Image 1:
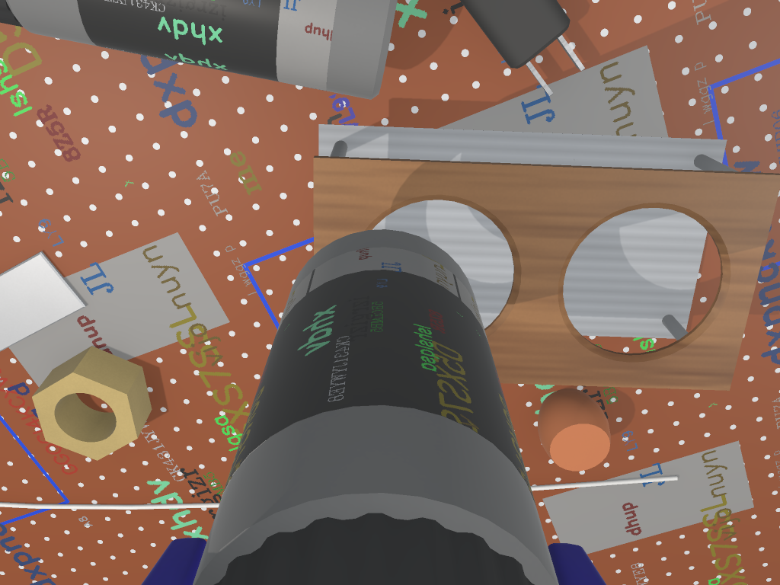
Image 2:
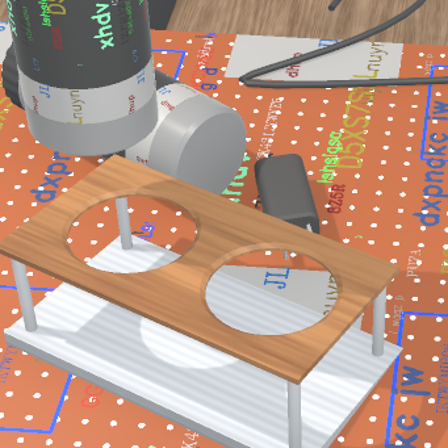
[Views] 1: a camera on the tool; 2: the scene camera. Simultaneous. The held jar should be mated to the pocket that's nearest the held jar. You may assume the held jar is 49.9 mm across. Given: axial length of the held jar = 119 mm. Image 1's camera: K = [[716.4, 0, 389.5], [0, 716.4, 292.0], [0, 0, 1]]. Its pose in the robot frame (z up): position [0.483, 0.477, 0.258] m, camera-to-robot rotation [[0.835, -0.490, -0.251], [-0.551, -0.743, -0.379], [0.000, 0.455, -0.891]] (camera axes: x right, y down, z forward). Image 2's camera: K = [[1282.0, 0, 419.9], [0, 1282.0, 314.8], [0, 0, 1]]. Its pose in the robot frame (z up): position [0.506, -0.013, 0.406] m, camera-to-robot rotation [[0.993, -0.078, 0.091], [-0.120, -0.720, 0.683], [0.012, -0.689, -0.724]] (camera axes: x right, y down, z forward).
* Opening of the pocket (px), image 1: (435,278)
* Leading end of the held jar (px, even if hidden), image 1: (381,317)
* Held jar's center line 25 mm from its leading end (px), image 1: (381,361)
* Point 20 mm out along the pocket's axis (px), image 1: (439,303)
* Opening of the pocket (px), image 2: (132,229)
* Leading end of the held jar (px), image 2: (94,122)
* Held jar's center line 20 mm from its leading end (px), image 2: (88,78)
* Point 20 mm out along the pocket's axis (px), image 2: (127,190)
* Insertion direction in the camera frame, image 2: [-0.05, 0.74, 0.67]
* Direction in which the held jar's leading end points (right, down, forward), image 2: [-0.05, 0.74, 0.67]
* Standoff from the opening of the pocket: 42.9 mm
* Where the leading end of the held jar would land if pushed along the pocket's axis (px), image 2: (106,209)
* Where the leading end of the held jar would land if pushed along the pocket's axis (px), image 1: (382,262)

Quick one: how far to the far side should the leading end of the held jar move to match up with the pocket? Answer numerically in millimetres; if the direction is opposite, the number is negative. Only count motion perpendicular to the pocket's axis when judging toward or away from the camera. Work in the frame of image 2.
-15.3

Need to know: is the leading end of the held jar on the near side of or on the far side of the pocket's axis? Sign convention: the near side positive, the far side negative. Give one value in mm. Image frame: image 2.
-15.3
